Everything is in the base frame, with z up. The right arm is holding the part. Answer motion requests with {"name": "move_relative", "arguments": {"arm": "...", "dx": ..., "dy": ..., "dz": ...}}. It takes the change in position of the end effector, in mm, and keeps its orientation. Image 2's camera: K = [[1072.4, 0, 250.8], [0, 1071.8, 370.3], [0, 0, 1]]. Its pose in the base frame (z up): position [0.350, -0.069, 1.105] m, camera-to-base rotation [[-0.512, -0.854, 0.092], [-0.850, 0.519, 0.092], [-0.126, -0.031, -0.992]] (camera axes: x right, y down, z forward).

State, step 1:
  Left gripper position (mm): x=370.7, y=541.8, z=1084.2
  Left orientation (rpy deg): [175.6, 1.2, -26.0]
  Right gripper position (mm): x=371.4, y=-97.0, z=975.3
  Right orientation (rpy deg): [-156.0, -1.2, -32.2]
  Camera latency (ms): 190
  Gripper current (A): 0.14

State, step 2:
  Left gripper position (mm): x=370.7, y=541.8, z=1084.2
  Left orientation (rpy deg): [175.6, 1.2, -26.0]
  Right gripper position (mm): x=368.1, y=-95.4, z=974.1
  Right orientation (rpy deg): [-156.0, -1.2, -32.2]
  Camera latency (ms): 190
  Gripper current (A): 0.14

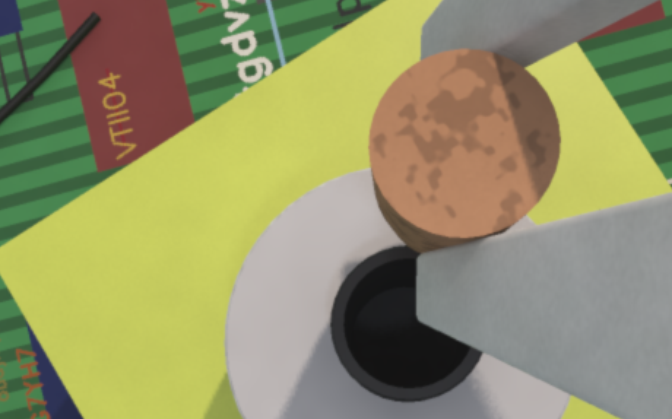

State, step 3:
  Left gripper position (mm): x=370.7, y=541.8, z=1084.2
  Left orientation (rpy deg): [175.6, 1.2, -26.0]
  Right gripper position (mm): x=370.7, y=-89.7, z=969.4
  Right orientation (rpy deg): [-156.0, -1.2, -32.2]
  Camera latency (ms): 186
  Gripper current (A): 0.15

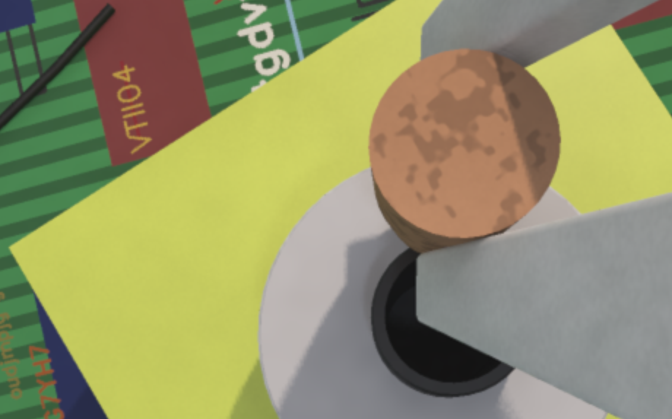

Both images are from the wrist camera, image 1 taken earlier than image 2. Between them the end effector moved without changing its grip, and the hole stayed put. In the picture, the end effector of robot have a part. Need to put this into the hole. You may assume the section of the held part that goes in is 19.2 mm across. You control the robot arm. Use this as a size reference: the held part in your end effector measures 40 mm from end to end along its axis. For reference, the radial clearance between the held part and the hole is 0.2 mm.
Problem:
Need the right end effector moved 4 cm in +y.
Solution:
{"name": "move_relative", "arguments": {"arm": "right", "dx": 0.0, "dy": 40.0, "dz": 0.0}}
